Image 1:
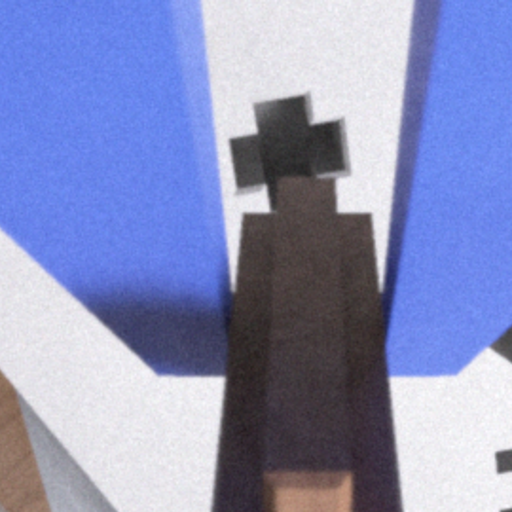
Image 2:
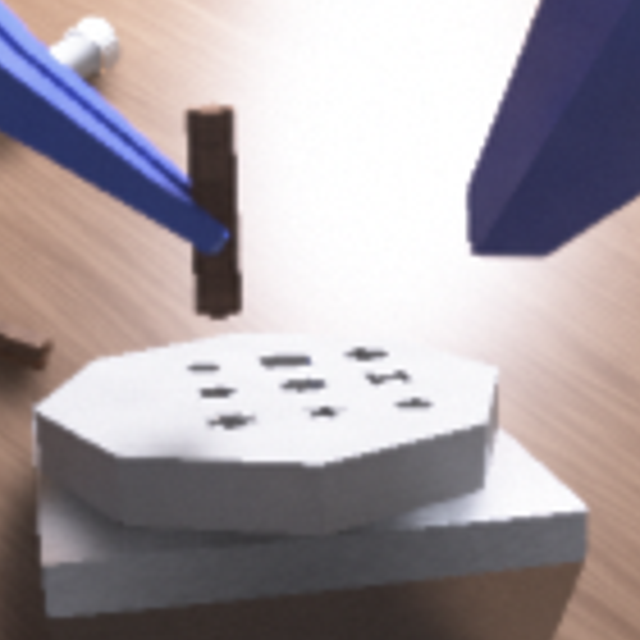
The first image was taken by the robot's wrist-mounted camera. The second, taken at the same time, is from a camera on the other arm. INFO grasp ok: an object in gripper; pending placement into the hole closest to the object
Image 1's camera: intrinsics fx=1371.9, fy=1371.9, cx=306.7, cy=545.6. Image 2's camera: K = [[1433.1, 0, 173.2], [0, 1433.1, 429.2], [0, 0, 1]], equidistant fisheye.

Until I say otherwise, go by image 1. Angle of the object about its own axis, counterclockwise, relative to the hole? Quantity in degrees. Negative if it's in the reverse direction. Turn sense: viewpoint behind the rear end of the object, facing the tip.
-8
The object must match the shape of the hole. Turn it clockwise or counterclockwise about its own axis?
counterclockwise
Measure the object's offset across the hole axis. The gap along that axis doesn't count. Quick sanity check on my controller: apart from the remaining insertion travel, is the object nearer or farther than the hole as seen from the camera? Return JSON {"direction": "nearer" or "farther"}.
{"direction": "nearer"}
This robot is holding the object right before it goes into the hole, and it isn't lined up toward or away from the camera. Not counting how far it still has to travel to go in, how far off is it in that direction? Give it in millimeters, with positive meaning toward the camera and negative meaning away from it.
+2 mm
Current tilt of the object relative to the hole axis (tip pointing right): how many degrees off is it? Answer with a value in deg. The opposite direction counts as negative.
5
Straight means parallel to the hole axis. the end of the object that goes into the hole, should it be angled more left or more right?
left
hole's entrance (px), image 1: (287, 156)
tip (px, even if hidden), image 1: (307, 236)
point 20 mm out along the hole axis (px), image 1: (304, 225)
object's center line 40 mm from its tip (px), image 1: (307, 474)
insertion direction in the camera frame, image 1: [-0.09, -0.56, 0.83]
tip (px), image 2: (218, 312)
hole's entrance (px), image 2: (231, 420)
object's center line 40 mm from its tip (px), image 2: (211, 148)
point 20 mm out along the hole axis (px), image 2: (227, 341)
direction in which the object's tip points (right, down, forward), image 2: [0.05, 0.92, 0.39]
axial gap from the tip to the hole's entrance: 27 mm
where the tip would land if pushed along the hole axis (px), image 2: (224, 421)
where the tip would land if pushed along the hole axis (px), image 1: (283, 139)
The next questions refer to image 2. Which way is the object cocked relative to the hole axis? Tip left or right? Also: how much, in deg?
0°
